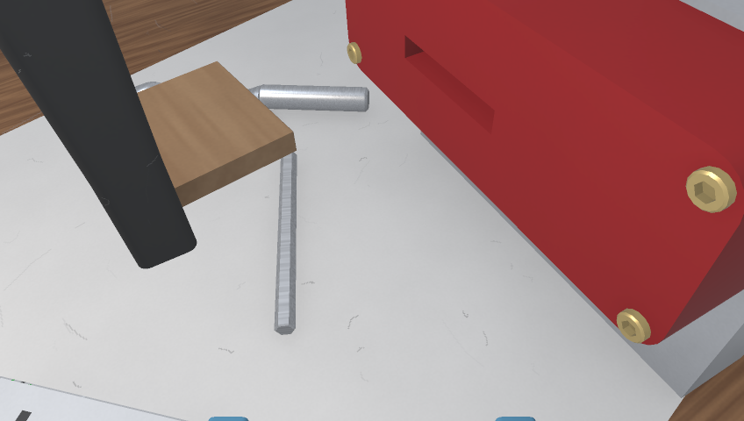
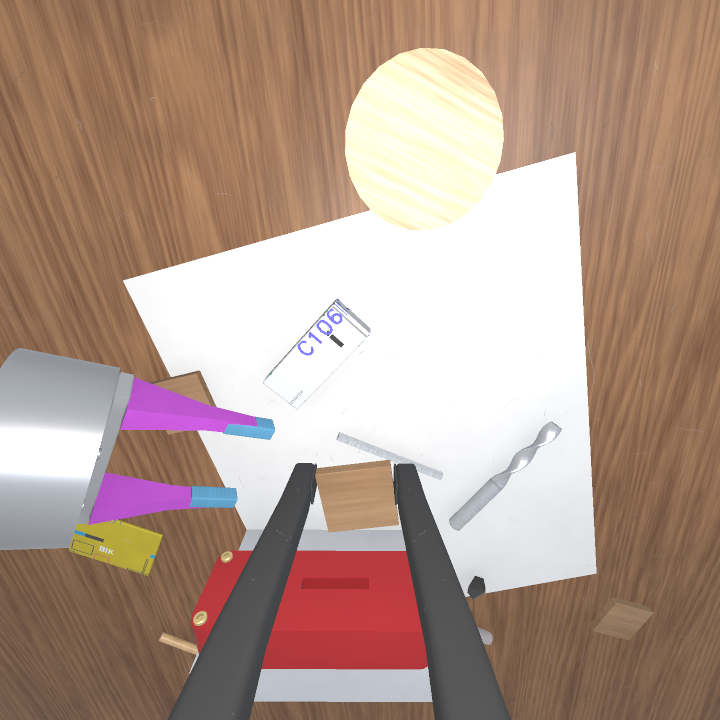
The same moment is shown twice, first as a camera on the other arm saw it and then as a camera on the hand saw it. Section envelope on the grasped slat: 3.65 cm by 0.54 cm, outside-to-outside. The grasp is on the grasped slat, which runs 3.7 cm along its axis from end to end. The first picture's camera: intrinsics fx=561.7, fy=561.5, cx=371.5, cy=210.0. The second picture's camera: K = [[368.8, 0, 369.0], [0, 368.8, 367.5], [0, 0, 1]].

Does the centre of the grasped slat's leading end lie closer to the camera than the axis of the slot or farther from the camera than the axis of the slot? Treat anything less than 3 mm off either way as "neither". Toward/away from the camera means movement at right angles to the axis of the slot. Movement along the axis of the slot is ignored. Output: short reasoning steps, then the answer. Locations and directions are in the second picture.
The second picture: leading end at [363, 525], slot at [335, 583]
The first picture: leading end at [254, 102], slot at [445, 81]
Let g be the gap along the axis, d the offset away from the second picture's camera, and s the offset to the right in the second picture
s ≈ 16.0 mm
In the second picture it looks 24.8 mm out along the axis: 0.62 g + 0.78 d - 0.04 s = 24.8
In the first picture it looks 43.6 mm out along the axis: 0.87 g + 0.29 d + 0.39 s = 43.6
Solving: g = 43.6 mm, d = -2.1 mm
Answer: neither
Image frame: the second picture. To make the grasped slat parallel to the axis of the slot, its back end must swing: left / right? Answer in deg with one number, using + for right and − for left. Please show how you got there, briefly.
Leading end at [363, 525]
30 mm back along its center line: [354, 478]
If it were straight, that would be at [363, 477]
The difference has a component of 8.8 px left
At about 2.05 px/mm, that's 8.8 / 2.05 = 4.3 mm
Its back end leans asin(4.3 / 30) = 8° that way, so its leading end points right
Answer: 8
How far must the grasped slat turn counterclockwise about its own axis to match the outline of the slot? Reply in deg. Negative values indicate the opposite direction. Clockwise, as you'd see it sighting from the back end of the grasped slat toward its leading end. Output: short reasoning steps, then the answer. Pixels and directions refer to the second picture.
Across its leading end, its midline runs from [329, 528] to [398, 521]
Matched to the slot, that would run from [329, 528] to [398, 521]
So it's rolled about 0°
Answer: 0
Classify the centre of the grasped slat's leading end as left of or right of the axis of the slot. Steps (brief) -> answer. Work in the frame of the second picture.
Leading end at [363, 525], slot at [335, 583]
Gap along the axis ≈ 43.4 mm
Pushed straight in, it lands at [363, 584]
Its miss has a component of 28.4 px right
Scale that way ≈ 1.78 px/mm
Offset = 28.4 / 1.78 = 16.0 mm
Answer: right
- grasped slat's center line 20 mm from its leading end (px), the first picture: [176, 137]
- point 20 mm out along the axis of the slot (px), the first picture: [373, 108]
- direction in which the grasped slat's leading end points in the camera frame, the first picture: [0.80, -0.46, 0.39]
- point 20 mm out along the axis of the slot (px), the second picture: [334, 557]
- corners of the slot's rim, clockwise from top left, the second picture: [302, 577], [369, 578], [369, 589], [300, 588]
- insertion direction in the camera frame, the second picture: [0.00, 0.93, 0.37]
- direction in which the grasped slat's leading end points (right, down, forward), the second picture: [0.14, 0.92, 0.37]
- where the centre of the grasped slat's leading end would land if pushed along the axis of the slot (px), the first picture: [410, 48]
